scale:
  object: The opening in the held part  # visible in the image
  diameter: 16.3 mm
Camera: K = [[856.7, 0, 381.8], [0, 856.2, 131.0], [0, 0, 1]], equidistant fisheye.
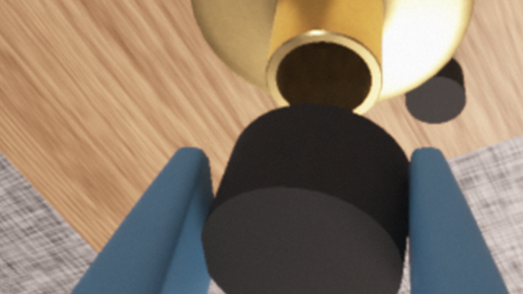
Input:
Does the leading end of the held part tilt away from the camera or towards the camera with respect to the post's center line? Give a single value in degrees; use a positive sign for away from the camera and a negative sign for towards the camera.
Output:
3
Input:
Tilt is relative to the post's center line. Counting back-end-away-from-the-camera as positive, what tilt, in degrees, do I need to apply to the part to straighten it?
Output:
3 degrees
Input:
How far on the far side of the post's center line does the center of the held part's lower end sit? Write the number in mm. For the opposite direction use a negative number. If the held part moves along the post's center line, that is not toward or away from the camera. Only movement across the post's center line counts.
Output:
3.8
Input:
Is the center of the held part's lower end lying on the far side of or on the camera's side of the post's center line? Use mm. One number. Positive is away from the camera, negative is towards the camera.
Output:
3.8
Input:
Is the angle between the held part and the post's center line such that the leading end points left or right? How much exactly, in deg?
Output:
Right, 7°
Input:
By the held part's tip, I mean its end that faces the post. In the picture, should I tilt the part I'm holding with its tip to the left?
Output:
Yes
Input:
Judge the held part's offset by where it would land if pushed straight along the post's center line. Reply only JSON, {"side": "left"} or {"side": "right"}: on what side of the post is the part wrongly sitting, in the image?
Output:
{"side": "right"}
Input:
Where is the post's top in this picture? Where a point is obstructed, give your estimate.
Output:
[324, 80]
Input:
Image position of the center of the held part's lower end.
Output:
[321, 176]
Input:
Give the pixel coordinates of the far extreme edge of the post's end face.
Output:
[320, 125]
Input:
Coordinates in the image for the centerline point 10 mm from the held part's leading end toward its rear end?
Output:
[306, 238]
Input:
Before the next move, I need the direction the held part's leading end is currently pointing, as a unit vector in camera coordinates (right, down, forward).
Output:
[0.11, -0.61, 0.78]
